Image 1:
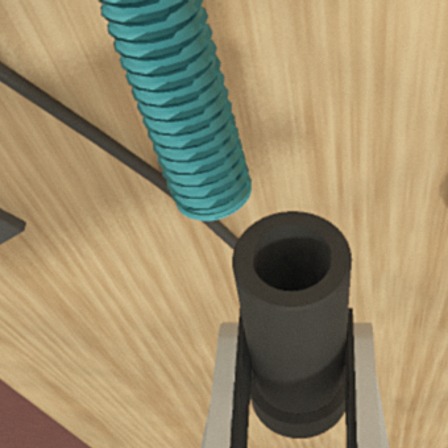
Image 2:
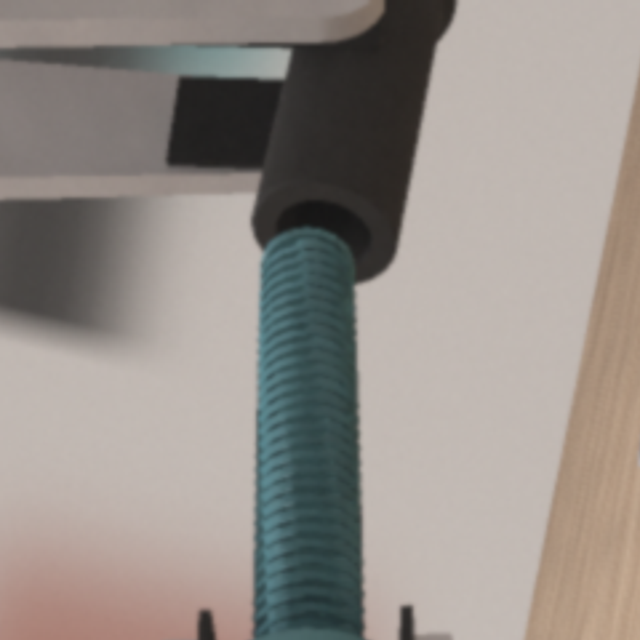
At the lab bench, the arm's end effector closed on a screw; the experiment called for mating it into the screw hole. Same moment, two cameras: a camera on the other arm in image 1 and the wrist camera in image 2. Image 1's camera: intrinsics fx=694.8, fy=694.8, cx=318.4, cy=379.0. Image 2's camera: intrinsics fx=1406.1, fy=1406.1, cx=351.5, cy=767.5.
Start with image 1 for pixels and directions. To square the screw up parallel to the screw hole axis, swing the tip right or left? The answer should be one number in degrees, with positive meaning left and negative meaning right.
6.2
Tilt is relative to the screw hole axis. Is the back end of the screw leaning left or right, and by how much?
Left, 6.2°
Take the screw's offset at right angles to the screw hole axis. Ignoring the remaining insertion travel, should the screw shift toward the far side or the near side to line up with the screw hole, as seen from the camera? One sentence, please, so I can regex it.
It should shift toward the near side.
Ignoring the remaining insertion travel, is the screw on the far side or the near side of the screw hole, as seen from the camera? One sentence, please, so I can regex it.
It is on the far side.
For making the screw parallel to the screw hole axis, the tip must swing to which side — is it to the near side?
no
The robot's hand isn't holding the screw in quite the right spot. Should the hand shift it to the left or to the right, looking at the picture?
It should shift it to the right.
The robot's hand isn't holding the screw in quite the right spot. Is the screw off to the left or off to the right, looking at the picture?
It's off to the left.
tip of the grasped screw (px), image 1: (214, 195)
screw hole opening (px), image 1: (291, 257)
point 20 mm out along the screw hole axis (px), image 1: (285, 154)
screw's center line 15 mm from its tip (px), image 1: (178, 84)
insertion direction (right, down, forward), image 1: [0.00, 0.42, 0.91]
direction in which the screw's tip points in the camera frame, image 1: [0.14, 0.58, 0.81]
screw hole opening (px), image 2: (323, 237)
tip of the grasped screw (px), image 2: (307, 265)
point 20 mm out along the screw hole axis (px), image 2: (292, 383)
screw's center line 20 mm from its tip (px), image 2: (307, 409)
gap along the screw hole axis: 12 mm
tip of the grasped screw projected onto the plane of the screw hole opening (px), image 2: (326, 175)
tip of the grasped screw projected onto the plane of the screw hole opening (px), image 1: (226, 253)
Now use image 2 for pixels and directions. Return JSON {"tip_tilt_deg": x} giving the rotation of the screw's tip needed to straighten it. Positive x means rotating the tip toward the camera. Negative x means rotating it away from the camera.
{"tip_tilt_deg": 9.8}
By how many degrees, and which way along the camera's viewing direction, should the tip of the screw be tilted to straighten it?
9.8° toward the camera
